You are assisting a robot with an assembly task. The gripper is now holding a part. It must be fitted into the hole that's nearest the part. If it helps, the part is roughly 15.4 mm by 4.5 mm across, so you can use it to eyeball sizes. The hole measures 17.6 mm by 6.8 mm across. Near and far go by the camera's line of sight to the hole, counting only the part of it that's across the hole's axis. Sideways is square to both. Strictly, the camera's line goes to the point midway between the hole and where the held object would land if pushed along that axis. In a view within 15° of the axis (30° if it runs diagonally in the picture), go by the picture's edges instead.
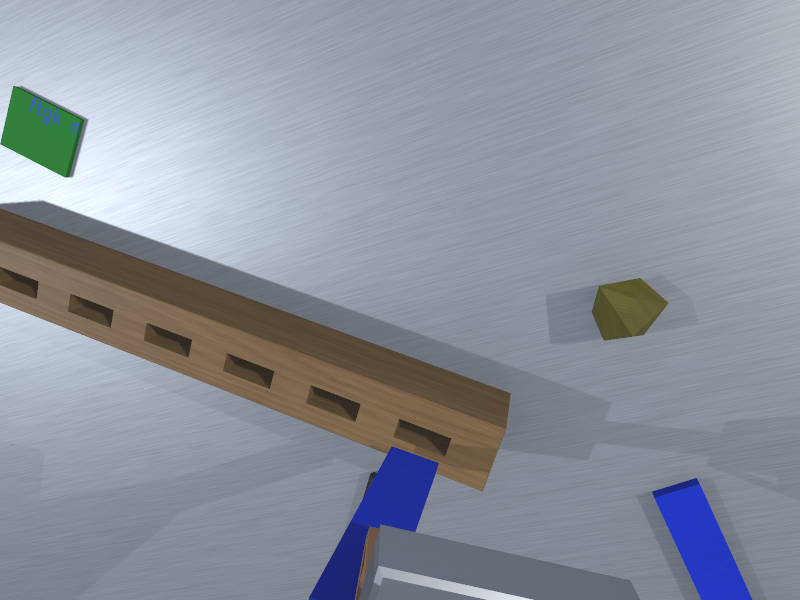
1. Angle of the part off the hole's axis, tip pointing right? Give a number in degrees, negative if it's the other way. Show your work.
Tip at (413, 460)
50 mm back along its center line: (368, 561)
If it were straight, that would be at (369, 561)
The difference has a component of 0.1 px left
At about 4.42 px/mm, that's 0.1 / 4.42 = 0.0 mm
Its rear end leans asin(0.0 / 50) = 0° that way
Answer: 0
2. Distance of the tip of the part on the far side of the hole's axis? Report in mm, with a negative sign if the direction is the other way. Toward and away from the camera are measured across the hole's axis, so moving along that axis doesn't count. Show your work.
Tip at (413, 460), hole at (422, 437)
Gap along the axis ≈ 6.3 mm
Pushed straight in, it lands at (417, 451)
Its miss has a component of 14.5 px away from the camera
Scale that way ≈ 2.84 px/mm
Offset = 14.5 / 2.84 = 5.1 mm
Answer: 5.1
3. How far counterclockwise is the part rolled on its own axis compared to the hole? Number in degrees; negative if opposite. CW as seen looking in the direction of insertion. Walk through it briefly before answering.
Across its tip, its midline runs from (390, 452) to (437, 469)
Matched to the hole, that would run from (390, 451) to (436, 469)
So it's rolled about 2° counterclockwise
Answer: 2
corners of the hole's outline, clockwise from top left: (399, 418), (451, 438), (445, 456), (393, 436)
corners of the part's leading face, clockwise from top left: (391, 445), (439, 462), (435, 475), (388, 458)
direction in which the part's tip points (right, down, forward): [0.23, -0.20, 0.95]
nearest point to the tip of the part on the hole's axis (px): (418, 446)
